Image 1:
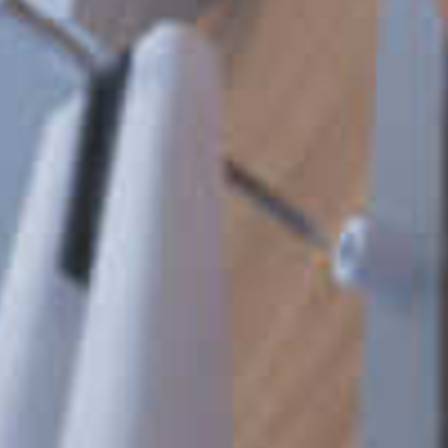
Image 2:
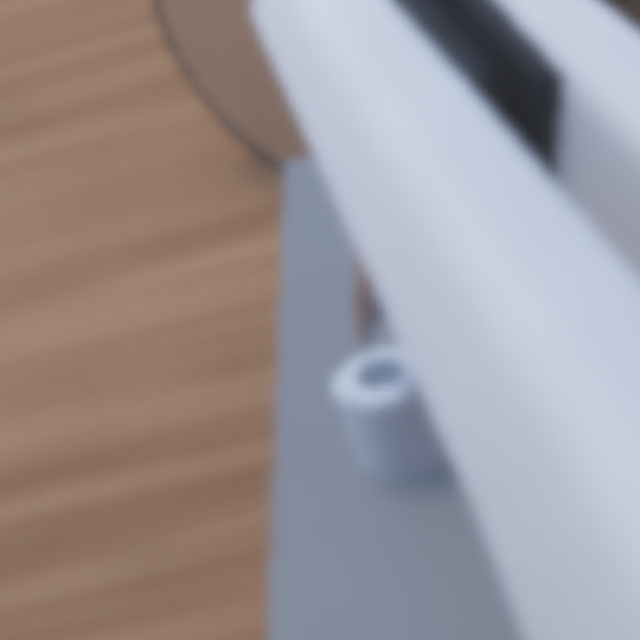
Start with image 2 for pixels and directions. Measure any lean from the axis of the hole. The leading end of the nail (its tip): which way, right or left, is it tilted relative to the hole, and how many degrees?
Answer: Left, 22°

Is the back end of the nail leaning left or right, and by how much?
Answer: Right, 22°

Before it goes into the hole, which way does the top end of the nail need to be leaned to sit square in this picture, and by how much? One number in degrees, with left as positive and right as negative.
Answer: 22°
